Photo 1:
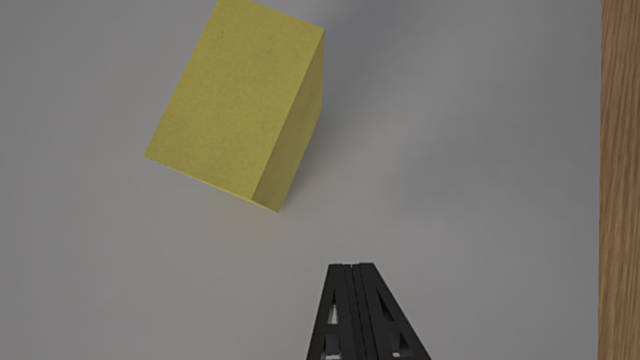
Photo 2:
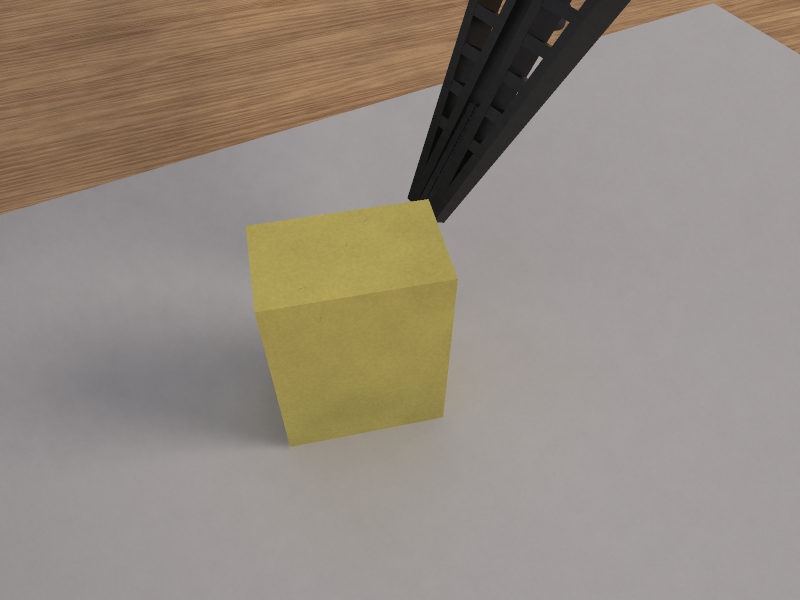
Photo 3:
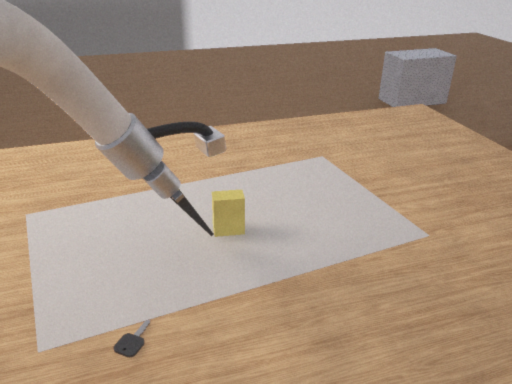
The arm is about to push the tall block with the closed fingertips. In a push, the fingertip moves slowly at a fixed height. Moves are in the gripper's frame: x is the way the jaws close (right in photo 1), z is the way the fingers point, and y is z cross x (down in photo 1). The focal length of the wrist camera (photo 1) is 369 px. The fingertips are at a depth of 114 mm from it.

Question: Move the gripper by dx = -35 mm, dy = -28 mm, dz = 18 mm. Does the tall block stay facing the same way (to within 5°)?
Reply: No.

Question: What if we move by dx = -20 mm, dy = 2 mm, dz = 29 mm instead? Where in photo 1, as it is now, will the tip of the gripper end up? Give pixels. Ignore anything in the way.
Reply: [289, 226]

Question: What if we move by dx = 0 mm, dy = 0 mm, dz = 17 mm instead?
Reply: [345, 239]

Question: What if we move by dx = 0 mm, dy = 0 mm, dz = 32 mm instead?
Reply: [342, 217]

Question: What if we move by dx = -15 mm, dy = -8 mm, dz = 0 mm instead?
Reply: [302, 248]

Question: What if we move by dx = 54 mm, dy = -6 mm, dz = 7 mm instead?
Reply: [516, 235]

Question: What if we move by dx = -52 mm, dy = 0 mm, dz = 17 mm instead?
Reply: [197, 244]
